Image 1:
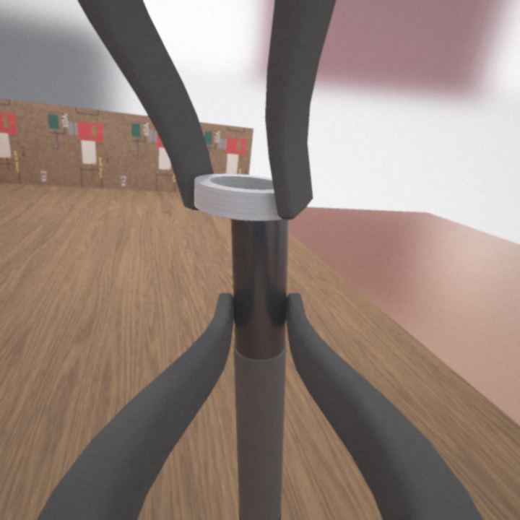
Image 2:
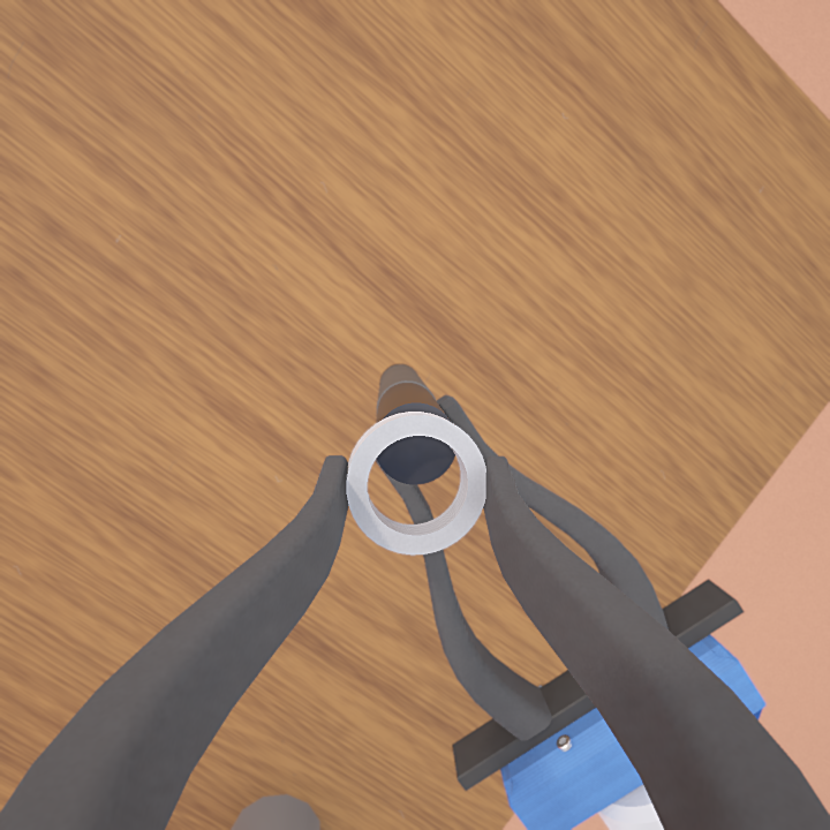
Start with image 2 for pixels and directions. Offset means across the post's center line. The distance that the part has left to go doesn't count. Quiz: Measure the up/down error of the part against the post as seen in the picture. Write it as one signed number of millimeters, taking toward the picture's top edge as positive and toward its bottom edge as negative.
-7.8 mm
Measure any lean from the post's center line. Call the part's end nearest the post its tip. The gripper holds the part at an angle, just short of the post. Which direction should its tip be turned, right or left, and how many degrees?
Right, 4.5 degrees
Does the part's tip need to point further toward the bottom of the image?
No
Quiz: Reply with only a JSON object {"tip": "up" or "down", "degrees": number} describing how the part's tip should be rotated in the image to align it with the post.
{"tip": "up", "degrees": 2.2}
